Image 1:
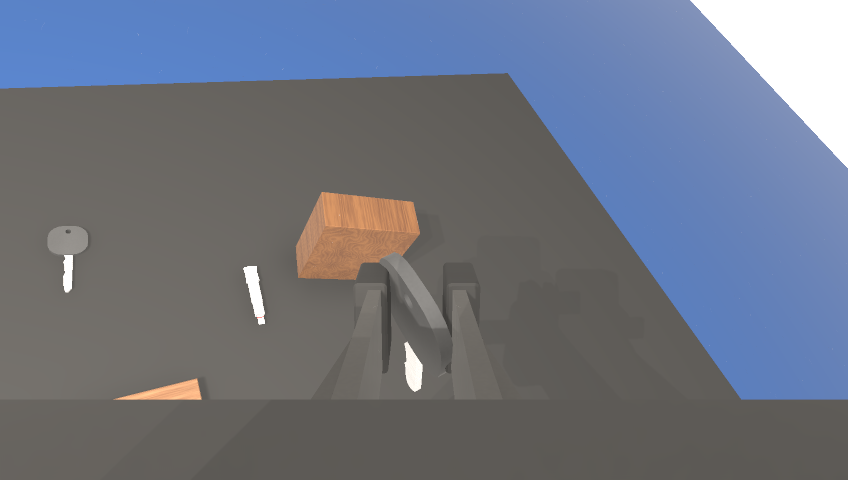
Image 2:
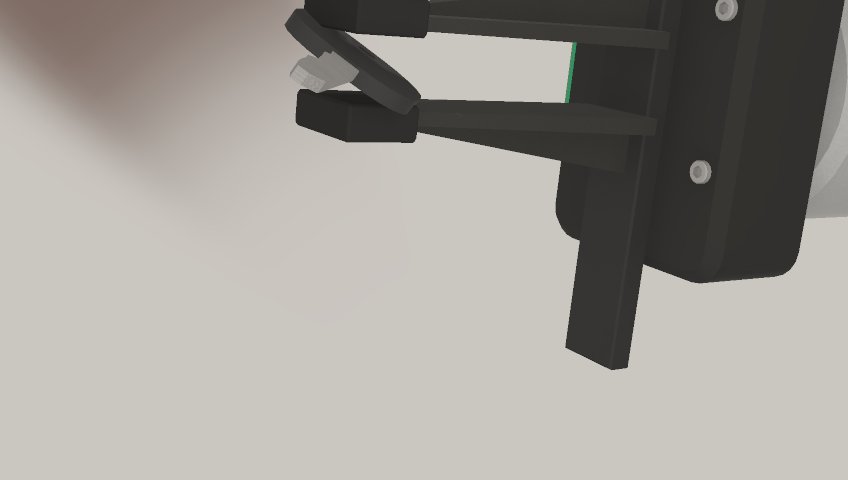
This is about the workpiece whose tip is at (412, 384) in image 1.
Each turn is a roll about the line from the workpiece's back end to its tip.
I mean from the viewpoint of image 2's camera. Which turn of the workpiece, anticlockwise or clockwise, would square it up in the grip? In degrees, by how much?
Anticlockwise, 31°
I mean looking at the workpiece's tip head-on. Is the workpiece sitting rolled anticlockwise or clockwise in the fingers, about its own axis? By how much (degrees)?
Clockwise, 31°
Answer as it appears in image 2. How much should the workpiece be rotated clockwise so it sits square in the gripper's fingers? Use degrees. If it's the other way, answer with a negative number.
-31
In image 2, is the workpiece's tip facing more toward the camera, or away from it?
Toward
